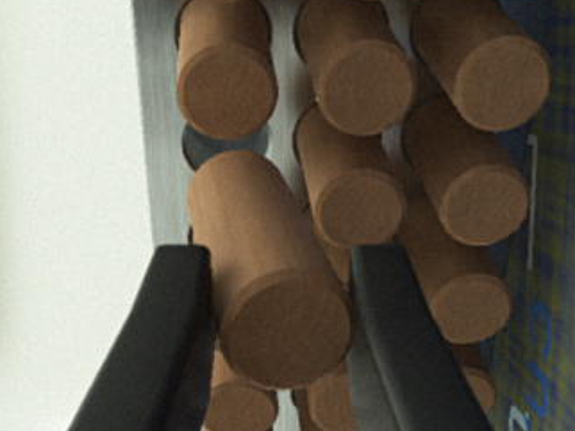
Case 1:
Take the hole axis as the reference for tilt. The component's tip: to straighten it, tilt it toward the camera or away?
Toward, by 6.6°.
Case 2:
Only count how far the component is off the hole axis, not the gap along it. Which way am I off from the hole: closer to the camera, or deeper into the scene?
Closer to the camera.
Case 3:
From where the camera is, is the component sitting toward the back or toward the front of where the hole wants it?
front
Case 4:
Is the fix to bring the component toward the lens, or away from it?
Away from the lens, 10.1 mm.
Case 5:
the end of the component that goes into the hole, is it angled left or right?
left
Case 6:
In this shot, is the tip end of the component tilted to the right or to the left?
It's tilted to the left.
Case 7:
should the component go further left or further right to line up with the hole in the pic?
further left
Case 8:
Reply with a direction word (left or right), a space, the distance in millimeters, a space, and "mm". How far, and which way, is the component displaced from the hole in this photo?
right 1.4 mm
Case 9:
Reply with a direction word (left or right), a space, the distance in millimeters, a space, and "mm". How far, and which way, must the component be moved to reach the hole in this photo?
left 1.4 mm
